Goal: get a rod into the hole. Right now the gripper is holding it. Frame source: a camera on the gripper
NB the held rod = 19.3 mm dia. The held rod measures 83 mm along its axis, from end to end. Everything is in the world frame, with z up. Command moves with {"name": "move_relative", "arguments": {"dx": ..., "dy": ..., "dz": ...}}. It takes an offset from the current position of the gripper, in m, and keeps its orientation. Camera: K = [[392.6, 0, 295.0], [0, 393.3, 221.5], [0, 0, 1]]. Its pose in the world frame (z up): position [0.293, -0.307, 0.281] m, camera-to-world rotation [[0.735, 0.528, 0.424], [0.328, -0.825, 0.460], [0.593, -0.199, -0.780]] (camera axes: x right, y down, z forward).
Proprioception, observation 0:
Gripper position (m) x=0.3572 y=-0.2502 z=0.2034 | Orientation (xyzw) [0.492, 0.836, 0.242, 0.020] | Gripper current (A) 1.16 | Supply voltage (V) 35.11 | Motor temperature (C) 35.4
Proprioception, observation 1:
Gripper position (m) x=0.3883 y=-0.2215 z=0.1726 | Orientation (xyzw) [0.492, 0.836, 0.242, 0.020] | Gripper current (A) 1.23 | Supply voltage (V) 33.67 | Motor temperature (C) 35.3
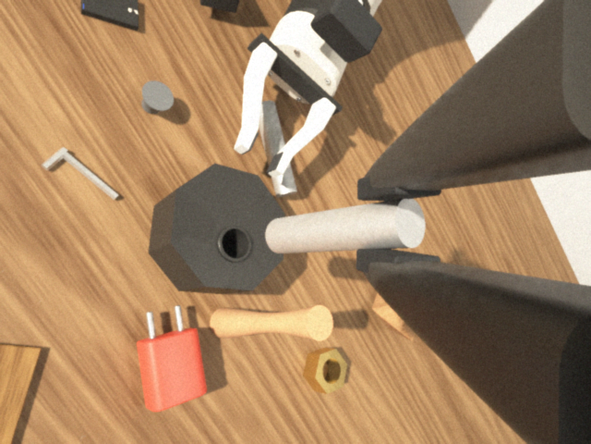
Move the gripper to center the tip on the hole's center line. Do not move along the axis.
{"name": "move_relative", "arguments": {"dx": 0.0012, "dy": 0.0067, "dz": 0.0000}}

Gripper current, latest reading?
1.23 A

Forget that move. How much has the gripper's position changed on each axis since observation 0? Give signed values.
x=0.0311 y=0.0287 z=-0.0308
